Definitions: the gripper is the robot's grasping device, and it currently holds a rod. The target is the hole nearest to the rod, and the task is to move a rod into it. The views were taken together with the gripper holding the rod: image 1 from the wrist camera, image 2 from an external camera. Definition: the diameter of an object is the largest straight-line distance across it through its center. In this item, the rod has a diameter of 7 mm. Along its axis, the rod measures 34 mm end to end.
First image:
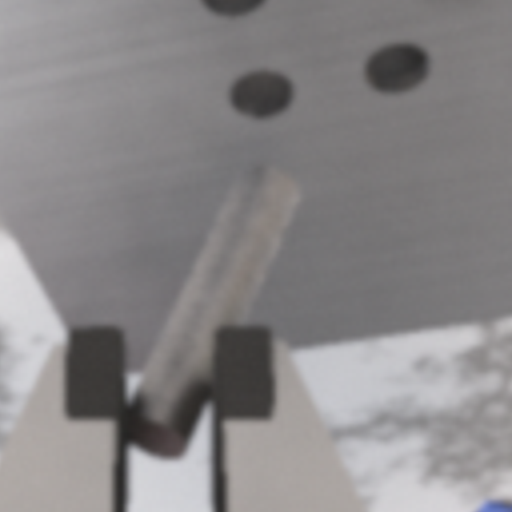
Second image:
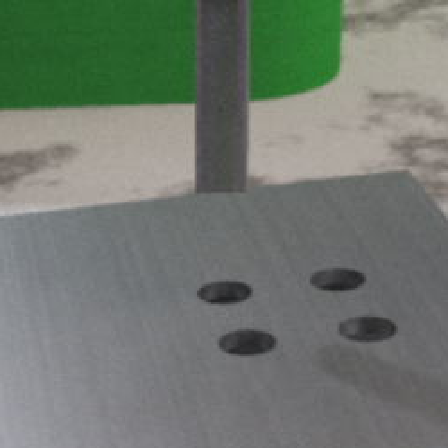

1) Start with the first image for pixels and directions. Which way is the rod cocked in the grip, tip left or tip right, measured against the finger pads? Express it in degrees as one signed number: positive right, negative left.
+21
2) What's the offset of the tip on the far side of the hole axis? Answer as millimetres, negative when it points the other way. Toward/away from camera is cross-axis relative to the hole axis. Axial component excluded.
0
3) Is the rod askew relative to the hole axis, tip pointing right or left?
right
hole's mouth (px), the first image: (261, 94)
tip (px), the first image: (268, 188)
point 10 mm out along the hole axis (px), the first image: (266, 157)
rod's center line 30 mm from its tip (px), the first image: (168, 403)
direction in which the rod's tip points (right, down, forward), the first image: [0.36, -0.77, 0.53]
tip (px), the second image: (221, 192)
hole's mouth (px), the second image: (224, 292)
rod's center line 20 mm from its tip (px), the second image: (222, 38)
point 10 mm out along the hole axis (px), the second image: (223, 225)
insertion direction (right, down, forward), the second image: [0.11, 0.87, 0.49]
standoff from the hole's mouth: 15 mm
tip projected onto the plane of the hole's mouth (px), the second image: (224, 292)
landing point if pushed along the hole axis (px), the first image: (261, 95)
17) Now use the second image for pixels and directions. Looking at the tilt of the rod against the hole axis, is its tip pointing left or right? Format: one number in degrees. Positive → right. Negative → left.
-2
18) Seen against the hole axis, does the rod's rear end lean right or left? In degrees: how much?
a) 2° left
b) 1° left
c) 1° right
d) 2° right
d
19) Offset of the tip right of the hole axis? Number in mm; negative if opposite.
0
